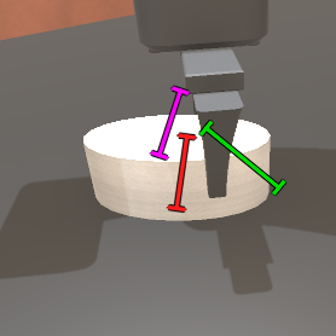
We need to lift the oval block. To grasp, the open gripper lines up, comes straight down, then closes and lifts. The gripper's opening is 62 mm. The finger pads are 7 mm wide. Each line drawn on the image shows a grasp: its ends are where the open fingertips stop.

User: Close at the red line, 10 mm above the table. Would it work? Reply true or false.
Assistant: true
